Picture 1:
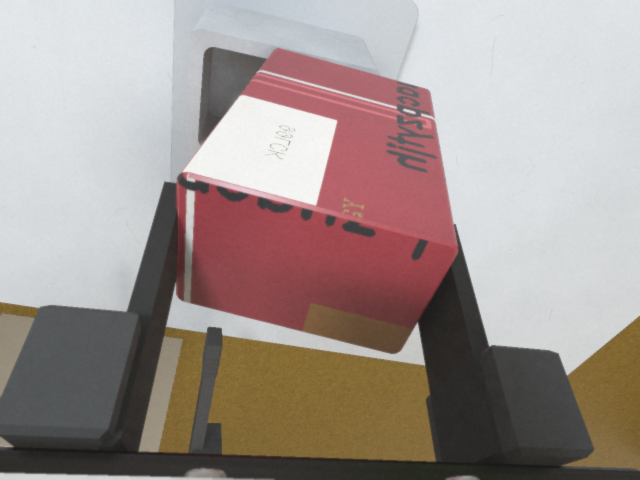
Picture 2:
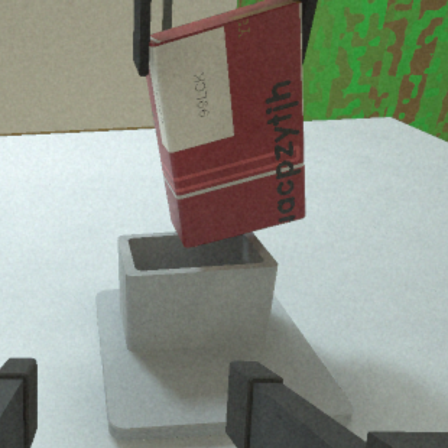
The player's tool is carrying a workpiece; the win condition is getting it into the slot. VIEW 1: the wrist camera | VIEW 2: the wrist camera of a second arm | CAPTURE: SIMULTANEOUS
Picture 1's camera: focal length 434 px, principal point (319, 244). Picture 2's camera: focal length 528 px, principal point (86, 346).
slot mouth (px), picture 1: (278, 115)
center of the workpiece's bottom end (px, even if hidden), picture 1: (340, 118)
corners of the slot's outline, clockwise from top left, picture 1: (204, 44), (366, 81), (338, 172), (197, 147)
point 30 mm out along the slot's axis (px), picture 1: (277, 153)
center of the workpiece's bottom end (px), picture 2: (234, 219)
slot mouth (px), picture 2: (192, 249)
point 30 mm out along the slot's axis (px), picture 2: (195, 187)
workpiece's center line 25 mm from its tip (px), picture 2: (228, 169)
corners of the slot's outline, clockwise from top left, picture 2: (127, 238), (241, 230), (266, 262), (135, 271)
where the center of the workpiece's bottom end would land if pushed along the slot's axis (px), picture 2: (232, 240)
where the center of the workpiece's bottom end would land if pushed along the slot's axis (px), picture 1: (337, 106)

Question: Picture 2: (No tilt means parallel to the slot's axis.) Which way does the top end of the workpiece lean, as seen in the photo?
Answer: Left

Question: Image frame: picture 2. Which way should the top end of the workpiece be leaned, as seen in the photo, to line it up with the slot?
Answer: Right

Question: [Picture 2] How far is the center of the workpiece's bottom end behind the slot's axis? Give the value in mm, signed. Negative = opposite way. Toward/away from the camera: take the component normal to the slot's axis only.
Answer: 13.5

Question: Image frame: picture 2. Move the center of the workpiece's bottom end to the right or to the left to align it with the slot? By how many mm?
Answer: 18.6 mm left

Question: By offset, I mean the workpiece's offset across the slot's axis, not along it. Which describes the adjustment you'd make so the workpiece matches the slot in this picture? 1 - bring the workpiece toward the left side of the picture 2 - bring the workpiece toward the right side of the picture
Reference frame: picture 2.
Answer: 1

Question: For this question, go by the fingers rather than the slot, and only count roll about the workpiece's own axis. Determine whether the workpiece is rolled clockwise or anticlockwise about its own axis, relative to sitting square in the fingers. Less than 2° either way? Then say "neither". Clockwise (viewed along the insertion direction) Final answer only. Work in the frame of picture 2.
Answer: neither

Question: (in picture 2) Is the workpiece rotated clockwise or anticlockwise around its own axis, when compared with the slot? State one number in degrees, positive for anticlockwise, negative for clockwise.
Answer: 1

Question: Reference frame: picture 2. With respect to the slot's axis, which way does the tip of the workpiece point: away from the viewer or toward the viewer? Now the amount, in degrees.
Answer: 4° away

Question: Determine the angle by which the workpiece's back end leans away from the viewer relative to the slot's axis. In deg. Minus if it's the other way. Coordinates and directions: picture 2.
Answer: -4

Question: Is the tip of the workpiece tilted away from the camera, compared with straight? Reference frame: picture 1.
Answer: Yes

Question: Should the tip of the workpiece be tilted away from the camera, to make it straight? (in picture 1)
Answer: No

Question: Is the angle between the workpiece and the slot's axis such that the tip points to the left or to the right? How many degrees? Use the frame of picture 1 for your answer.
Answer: 11° right
